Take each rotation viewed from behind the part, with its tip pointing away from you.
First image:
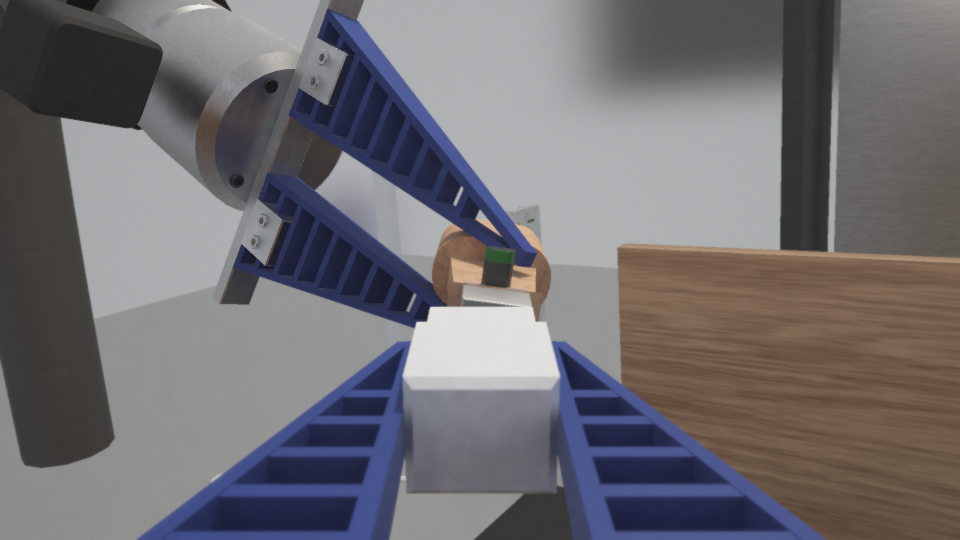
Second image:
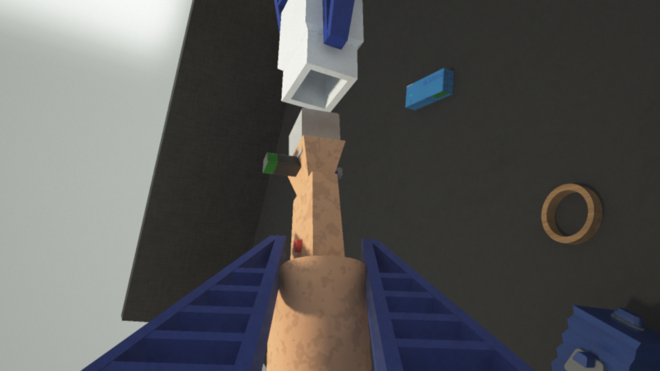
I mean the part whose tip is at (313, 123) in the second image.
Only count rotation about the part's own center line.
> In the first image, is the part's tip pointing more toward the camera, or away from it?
Toward

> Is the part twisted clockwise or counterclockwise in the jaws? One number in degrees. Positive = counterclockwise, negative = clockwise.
-17
